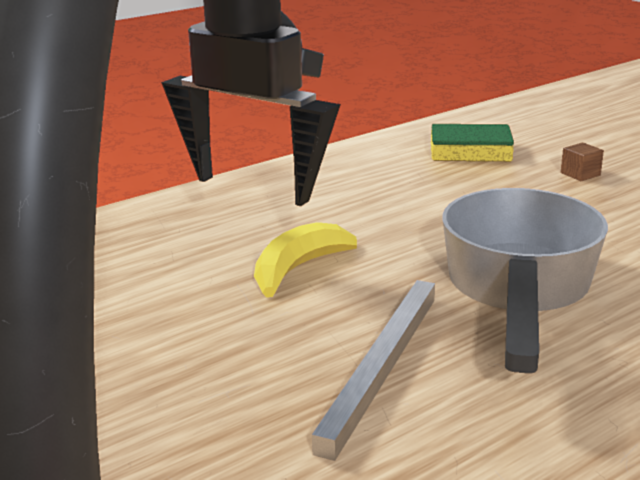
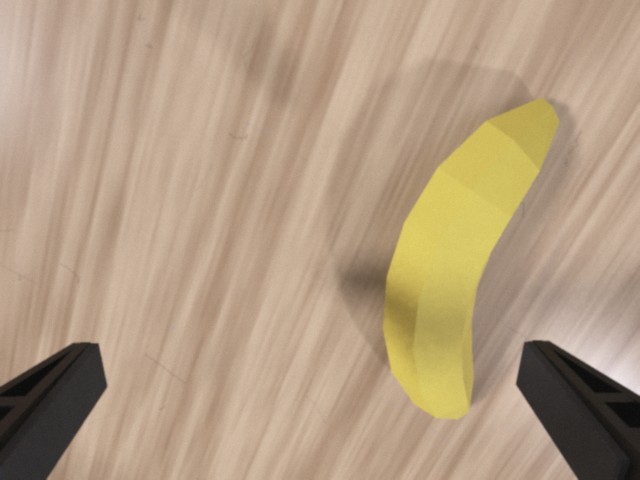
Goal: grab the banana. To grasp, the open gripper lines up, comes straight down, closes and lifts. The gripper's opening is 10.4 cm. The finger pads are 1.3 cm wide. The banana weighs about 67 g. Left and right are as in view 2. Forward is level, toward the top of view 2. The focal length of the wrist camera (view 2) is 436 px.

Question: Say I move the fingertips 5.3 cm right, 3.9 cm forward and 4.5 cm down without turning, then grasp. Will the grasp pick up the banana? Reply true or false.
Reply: false
